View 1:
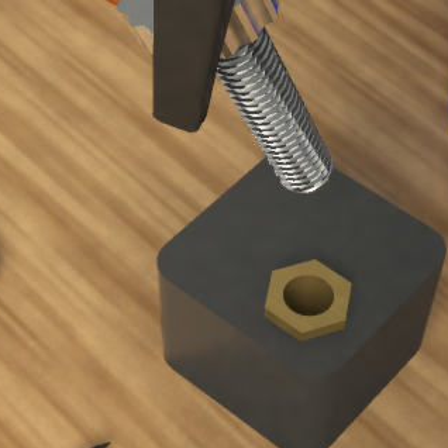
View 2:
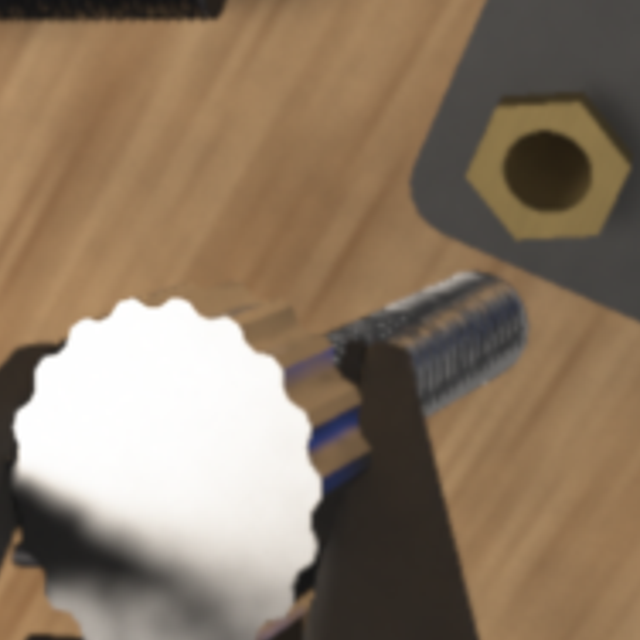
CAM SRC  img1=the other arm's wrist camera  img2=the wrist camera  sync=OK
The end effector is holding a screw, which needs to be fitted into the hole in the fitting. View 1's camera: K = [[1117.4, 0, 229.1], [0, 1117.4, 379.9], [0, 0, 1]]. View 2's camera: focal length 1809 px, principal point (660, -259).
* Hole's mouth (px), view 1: (308, 295)
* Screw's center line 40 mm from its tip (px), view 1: (239, 48)
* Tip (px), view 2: (482, 323)
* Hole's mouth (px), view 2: (547, 171)
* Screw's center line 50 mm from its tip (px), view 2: (240, 444)
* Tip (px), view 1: (307, 171)
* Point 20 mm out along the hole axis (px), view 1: (314, 242)
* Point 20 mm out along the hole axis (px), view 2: (520, 248)
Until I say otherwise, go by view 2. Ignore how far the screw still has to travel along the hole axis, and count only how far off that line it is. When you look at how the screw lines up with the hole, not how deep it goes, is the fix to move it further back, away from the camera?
Yes
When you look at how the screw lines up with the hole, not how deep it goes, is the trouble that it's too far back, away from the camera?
No
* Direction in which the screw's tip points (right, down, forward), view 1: [0.37, 0.40, 0.84]
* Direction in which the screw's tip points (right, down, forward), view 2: [0.32, 0.10, 0.94]
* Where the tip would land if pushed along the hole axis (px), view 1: (294, 292)
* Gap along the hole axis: 42.4 mm
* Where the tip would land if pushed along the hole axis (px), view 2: (545, 148)
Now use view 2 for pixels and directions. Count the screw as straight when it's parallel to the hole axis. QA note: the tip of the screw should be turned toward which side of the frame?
Left
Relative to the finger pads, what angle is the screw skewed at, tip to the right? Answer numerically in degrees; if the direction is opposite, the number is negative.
18.8
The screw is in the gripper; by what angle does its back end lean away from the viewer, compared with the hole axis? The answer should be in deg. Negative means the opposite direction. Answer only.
-14.3
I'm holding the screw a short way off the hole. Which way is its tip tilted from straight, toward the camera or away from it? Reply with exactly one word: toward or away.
away
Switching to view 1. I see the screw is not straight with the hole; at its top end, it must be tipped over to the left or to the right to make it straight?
It must be tipped to the right.
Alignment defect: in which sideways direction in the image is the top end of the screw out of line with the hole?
Left
